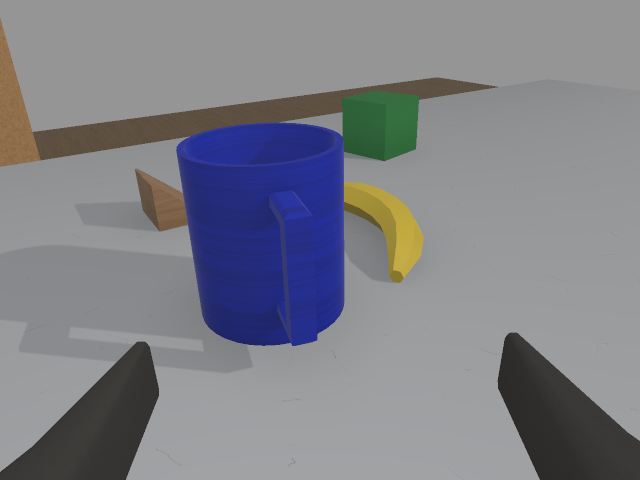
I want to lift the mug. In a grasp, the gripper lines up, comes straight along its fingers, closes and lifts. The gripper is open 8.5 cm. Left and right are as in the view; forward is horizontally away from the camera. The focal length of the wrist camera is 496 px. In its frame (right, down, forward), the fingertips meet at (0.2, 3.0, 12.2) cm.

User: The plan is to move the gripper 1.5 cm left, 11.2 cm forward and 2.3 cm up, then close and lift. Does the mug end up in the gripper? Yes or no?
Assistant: No
